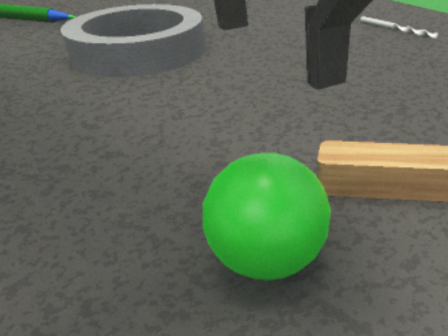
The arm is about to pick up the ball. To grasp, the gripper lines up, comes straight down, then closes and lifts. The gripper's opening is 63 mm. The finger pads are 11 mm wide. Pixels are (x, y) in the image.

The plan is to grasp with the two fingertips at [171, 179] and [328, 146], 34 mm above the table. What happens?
It slips out as the fingers close.
